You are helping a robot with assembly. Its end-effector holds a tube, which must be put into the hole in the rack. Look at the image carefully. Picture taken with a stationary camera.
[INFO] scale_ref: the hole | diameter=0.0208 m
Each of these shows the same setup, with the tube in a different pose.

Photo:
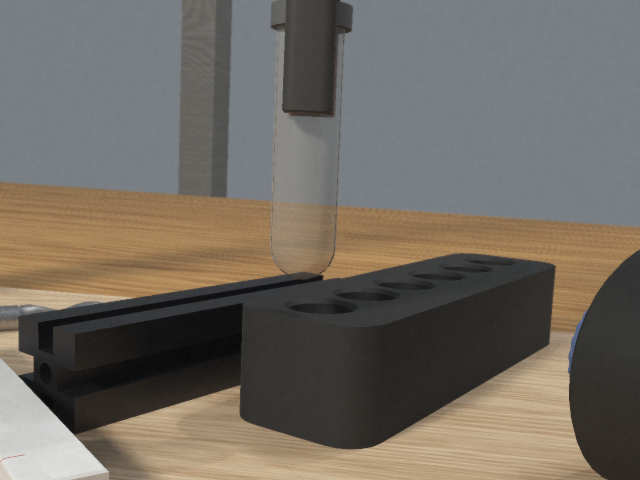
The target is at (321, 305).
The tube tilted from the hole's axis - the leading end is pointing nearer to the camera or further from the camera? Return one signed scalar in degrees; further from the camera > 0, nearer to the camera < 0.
-0.4
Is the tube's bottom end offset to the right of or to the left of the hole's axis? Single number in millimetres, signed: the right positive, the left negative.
-6.3
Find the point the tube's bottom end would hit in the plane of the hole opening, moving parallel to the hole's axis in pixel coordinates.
(300, 313)

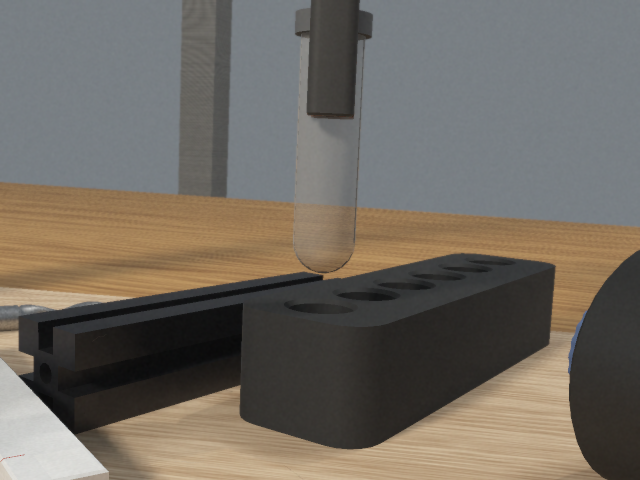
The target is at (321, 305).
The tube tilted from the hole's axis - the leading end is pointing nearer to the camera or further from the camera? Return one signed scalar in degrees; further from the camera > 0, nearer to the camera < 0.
0.0
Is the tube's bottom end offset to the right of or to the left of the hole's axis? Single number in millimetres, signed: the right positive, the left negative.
0.0
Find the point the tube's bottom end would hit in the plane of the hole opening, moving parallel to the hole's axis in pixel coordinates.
(321, 305)

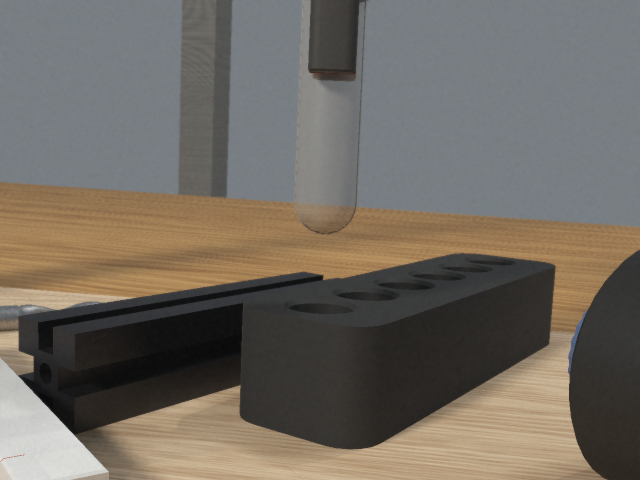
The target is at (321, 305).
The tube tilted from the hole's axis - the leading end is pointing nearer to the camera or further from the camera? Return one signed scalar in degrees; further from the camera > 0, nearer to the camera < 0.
-3.5
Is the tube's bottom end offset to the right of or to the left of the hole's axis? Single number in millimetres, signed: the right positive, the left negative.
-0.1
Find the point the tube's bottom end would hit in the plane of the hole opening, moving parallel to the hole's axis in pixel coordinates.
(320, 307)

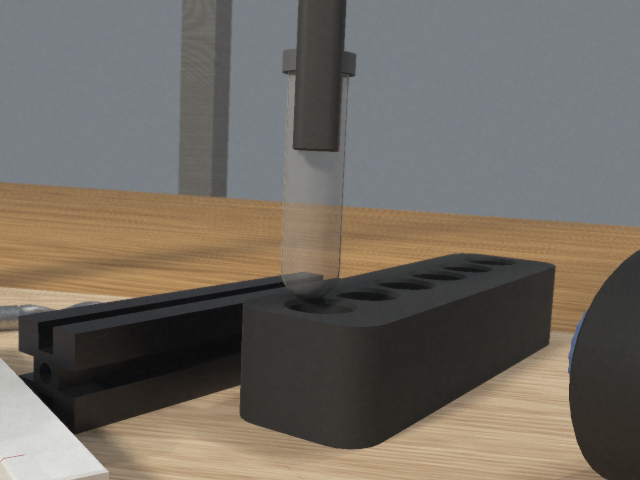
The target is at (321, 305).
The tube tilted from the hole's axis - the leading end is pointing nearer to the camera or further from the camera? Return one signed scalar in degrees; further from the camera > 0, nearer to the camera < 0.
-0.9
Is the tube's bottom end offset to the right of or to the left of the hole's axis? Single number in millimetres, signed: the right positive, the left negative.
-4.0
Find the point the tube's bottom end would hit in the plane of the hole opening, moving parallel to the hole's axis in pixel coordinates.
(309, 298)

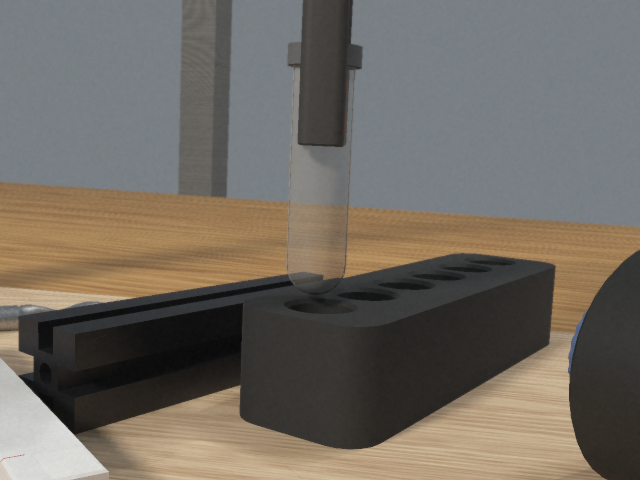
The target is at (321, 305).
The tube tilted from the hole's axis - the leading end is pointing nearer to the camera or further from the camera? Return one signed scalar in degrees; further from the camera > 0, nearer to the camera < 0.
0.7
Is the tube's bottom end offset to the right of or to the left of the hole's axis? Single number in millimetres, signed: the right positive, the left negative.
-2.2
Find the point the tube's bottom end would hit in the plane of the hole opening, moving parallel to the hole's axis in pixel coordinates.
(314, 300)

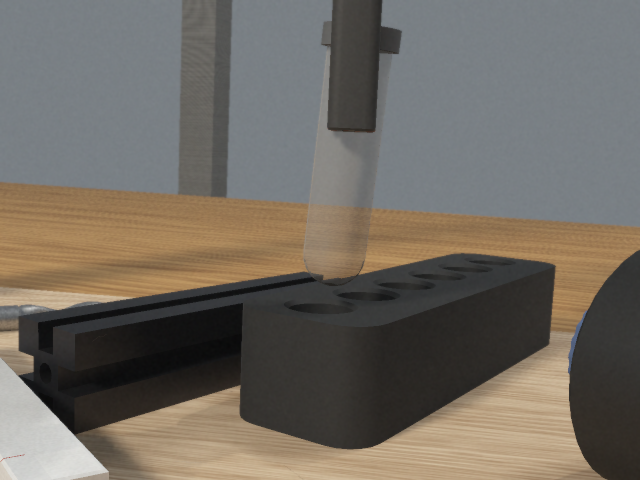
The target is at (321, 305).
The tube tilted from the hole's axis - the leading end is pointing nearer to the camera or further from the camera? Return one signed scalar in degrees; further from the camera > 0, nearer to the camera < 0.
3.6
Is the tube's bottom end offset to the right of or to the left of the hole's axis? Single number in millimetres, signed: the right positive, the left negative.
2.7
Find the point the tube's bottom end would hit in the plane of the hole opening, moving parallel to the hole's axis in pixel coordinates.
(329, 306)

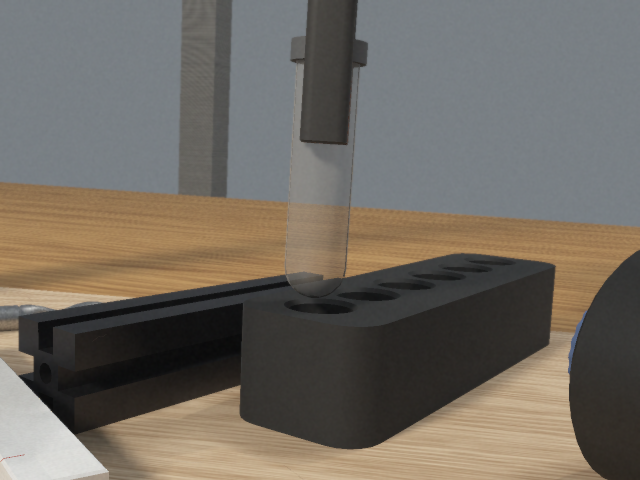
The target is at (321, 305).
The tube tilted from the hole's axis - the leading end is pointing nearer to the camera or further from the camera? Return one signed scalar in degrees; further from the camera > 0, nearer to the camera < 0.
-0.5
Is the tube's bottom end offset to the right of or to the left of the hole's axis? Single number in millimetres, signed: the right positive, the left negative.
-2.5
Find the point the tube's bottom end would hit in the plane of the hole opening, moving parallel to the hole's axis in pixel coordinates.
(313, 305)
